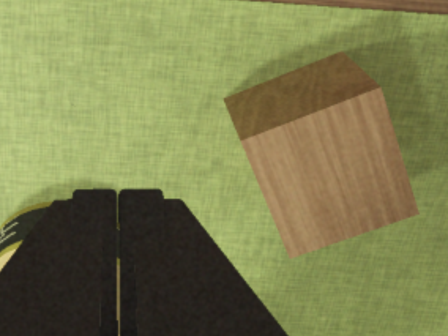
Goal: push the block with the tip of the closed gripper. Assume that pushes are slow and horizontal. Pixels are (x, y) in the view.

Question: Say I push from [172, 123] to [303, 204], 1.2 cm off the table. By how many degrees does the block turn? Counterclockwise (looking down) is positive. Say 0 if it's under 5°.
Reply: 24
